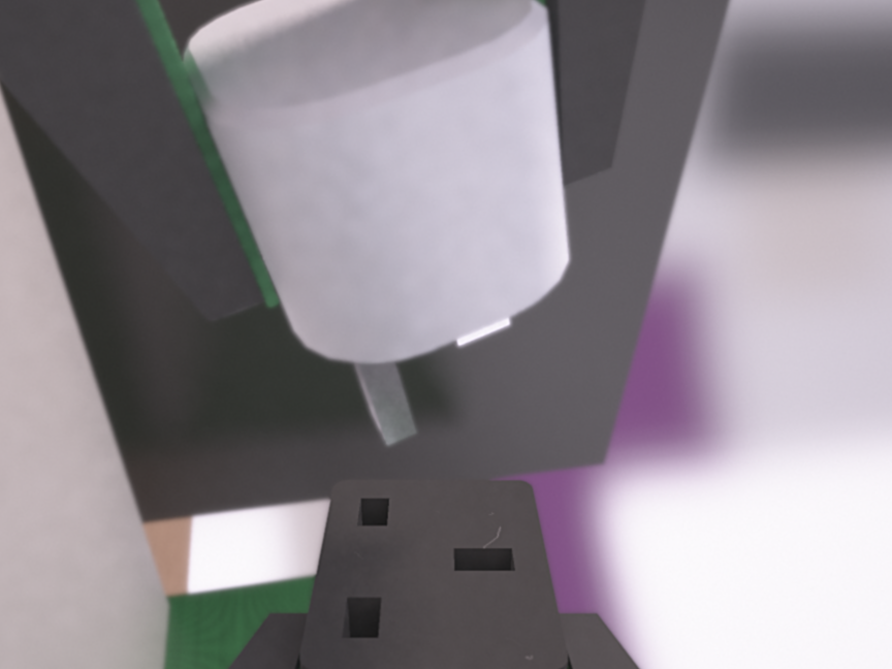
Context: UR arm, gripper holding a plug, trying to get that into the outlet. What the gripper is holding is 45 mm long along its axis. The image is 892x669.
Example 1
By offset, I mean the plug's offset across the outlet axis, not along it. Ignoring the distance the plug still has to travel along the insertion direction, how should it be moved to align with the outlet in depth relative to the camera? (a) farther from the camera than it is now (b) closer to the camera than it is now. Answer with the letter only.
b

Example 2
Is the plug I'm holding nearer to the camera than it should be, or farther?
It's farther than it should be.

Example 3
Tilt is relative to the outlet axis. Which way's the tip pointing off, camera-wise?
Away from the camera.

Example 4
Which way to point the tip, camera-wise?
Toward the camera.

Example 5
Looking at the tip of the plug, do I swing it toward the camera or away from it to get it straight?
Toward

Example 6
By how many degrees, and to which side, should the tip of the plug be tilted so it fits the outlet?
11° to the left

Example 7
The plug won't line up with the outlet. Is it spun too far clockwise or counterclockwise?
It's spun 20° too far counterclockwise.

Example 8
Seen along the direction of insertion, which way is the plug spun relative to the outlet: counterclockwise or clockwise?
It's spun counterclockwise.
